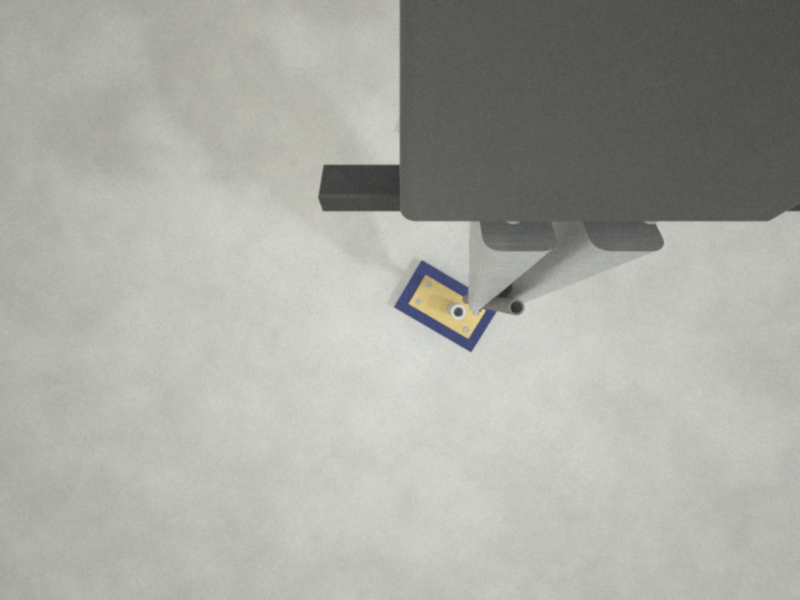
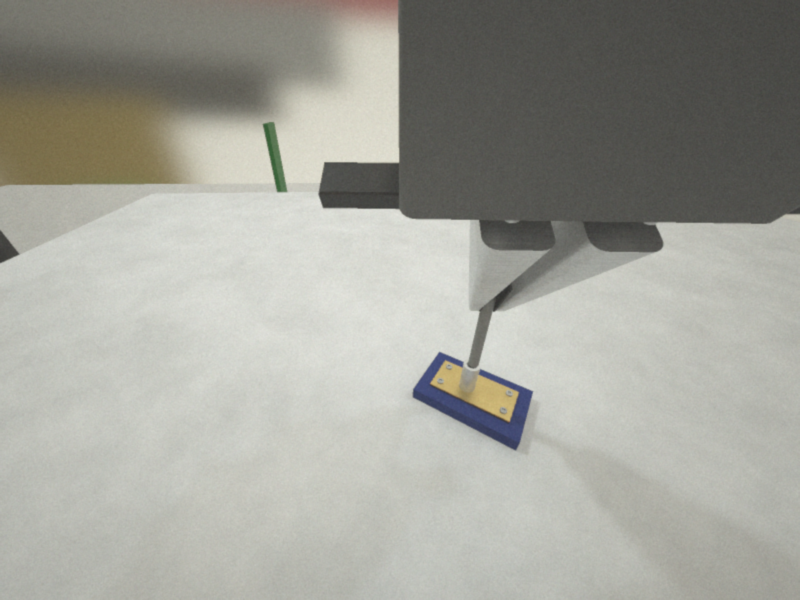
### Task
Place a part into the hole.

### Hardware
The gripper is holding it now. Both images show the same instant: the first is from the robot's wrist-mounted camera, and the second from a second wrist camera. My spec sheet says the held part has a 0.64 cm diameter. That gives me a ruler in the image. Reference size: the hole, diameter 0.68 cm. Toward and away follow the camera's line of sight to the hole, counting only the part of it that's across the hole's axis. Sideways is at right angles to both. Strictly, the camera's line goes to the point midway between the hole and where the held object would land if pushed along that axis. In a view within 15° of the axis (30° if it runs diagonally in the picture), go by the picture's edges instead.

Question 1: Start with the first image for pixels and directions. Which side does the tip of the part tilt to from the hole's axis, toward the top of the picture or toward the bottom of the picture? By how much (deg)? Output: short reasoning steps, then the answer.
Tip at [466, 299]
50 mm back along its center line: [490, 303]
If it were straight, that would be at [488, 307]
The difference has a component of 4.3 px toward the top of the picture
At about 2.01 px/mm, that's 4.3 / 2.01 = 2.1 mm
Its rear end leans asin(2.1 / 50) = 2° that way, so its tip points toward the bottom of the picture
Answer: down, 2 deg

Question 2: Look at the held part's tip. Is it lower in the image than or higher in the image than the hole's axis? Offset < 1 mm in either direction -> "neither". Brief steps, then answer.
Tip at [466, 299], hole at [458, 312]
Gap along the axis ≈ 12.1 mm
Pushed straight in, it lands at [463, 297]
Its miss has a component of 14.1 px toward the top of the picture
Scale that way ≈ 1.39 px/mm
Offset = 14.1 / 1.39 = 10.1 mm
Answer: higher

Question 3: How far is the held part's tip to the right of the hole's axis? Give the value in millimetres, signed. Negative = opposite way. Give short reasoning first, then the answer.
Tip at [466, 299], hole at [458, 312]
Gap along the axis ≈ 12.1 mm
Pushed straight in, it lands at [463, 297]
Its miss has a component of 4.5 px right
Scale that way ≈ 1.4 px/mm
Offset = 4.5 / 1.4 = 3.2 mm
Answer: 3.2

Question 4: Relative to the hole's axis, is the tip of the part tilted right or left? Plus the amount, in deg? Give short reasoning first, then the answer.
Tip at [466, 299]
50 mm back along its center line: [490, 303]
If it were straight, that would be at [488, 307]
The difference has a component of 1.7 px right
At about 2.03 px/mm, that's 1.7 / 2.03 = 0.8 mm
Its rear end leans asin(0.8 / 50) = 1° that way, so its tip points left
Answer: left, 1 deg
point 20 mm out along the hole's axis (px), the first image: [464, 315]
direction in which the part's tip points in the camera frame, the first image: [0.00, -0.04, 1.00]
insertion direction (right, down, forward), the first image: [0.02, -0.08, 1.00]
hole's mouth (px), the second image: [472, 364]
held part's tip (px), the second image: [473, 363]
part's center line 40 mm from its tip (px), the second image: [486, 312]
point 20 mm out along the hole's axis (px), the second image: [477, 342]
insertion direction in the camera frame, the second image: [-0.03, 0.83, 0.56]
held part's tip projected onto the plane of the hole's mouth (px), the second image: [470, 376]
